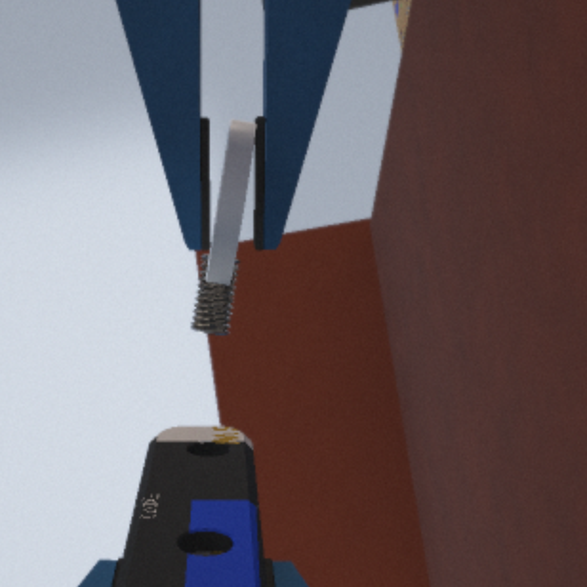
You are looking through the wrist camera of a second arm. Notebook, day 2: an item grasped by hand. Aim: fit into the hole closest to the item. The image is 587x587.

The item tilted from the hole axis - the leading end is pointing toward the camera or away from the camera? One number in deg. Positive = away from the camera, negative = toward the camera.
-4.4
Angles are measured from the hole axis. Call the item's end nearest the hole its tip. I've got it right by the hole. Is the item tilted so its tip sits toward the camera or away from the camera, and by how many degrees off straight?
Tip toward the camera, 4.4°
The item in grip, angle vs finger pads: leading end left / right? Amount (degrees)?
9.2° left
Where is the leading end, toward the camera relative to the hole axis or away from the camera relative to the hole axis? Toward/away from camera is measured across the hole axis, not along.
Toward
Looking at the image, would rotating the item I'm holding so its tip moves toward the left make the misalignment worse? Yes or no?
Yes
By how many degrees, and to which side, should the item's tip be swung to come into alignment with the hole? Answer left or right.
9.3 degrees, right
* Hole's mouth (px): [209, 448]
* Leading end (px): [209, 331]
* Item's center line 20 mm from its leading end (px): [225, 229]
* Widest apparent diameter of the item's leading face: 39 px
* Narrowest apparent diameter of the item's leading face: 6 px
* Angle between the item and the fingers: 10.3°
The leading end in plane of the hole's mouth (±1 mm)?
No
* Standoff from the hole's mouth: 26 mm
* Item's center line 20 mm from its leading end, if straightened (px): [208, 229]
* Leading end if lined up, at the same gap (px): [208, 328]
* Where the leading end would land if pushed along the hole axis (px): [210, 452]
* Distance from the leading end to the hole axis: 2 mm
